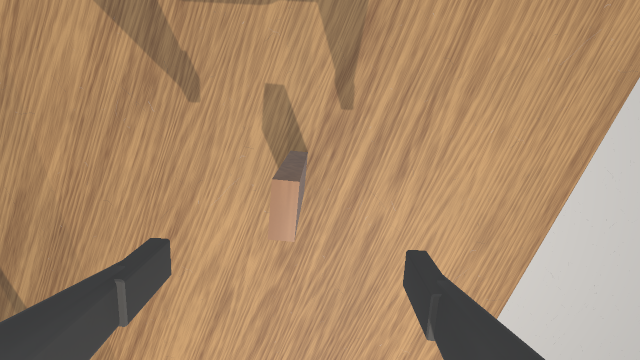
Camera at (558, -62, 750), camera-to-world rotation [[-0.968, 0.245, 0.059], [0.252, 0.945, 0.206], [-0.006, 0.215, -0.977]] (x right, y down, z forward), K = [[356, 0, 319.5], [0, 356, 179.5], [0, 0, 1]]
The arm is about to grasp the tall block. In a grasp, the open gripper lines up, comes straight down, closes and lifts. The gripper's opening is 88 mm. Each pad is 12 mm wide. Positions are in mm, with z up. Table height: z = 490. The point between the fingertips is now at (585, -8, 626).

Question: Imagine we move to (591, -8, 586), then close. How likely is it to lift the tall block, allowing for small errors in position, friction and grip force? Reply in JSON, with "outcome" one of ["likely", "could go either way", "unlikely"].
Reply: {"outcome": "likely"}

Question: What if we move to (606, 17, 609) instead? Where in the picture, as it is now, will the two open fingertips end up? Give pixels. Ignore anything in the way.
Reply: (162, 303) and (362, 313)

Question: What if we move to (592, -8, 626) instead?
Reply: (154, 261) and (387, 272)

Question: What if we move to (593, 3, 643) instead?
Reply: (140, 315) and (401, 327)

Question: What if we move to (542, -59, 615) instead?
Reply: (248, 93) and (485, 105)

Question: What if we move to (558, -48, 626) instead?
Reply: (207, 136) and (458, 148)

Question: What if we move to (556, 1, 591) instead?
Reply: (266, 227) and (452, 236)

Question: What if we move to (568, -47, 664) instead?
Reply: (120, 165) and (474, 182)

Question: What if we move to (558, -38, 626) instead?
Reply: (214, 163) and (461, 174)
